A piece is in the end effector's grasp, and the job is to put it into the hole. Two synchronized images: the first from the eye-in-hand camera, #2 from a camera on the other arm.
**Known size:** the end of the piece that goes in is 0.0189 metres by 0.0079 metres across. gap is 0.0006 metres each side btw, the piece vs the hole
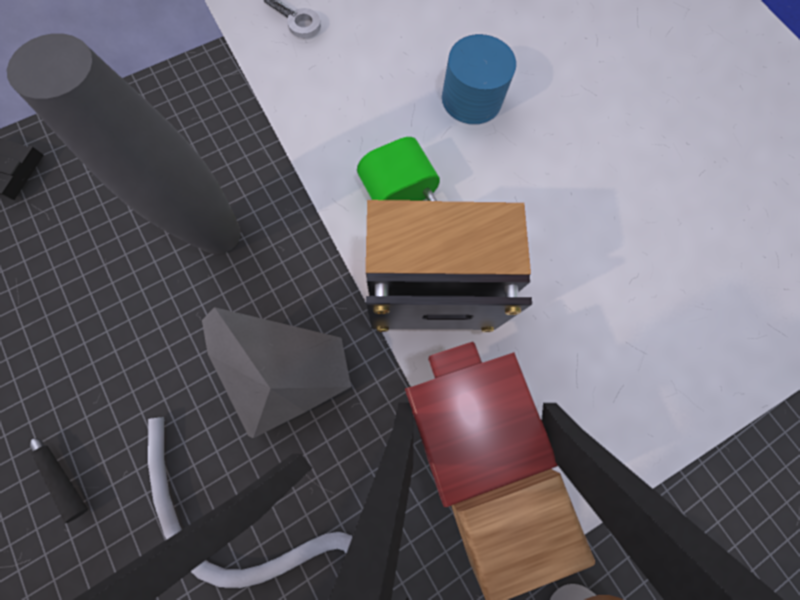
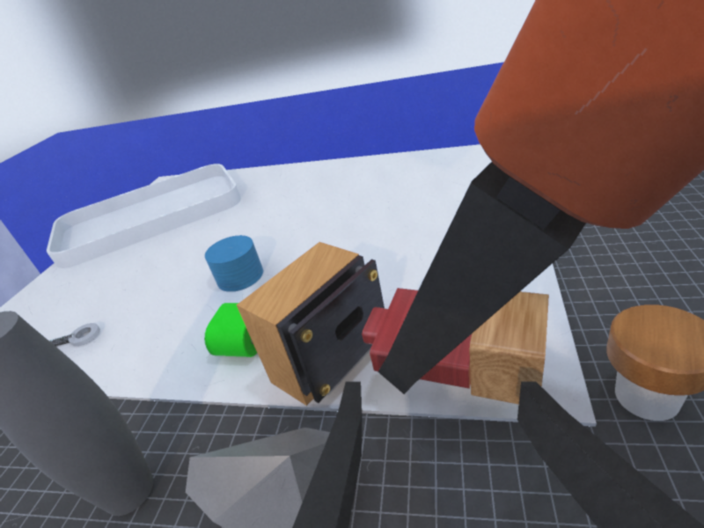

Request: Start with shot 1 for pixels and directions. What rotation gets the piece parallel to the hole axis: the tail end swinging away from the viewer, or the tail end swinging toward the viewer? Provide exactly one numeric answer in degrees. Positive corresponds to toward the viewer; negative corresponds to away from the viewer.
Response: 4
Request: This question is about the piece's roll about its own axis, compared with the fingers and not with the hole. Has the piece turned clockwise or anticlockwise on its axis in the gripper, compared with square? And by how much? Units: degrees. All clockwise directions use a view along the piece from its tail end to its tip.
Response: 0°
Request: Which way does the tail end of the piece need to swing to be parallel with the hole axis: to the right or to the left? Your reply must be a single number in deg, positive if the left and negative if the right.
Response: 18
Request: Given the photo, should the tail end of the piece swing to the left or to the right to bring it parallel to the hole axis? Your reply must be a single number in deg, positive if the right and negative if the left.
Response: -18
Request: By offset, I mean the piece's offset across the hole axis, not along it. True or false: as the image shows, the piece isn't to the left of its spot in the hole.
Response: True
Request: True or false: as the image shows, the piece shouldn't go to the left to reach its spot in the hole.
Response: False
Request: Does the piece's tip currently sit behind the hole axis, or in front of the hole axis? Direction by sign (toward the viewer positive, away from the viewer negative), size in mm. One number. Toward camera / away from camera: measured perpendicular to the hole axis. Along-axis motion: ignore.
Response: 5.6
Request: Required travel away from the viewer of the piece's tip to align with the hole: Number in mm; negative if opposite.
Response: 5.6
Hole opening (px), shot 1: (447, 317)
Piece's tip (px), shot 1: (450, 349)
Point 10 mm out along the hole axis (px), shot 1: (448, 341)
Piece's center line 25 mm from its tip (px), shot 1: (473, 412)
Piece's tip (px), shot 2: (369, 324)
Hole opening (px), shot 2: (349, 323)
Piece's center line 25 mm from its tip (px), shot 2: (420, 332)
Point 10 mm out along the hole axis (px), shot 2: (365, 330)
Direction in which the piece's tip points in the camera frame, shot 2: [-0.92, -0.08, 0.39]
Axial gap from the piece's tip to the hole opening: 13.9 mm
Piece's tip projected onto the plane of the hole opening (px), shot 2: (347, 315)
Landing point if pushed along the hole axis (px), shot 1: (449, 314)
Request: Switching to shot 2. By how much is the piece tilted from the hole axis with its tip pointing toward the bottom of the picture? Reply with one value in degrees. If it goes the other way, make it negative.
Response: 14
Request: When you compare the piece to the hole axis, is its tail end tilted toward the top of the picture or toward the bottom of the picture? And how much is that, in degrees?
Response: Up, 14°
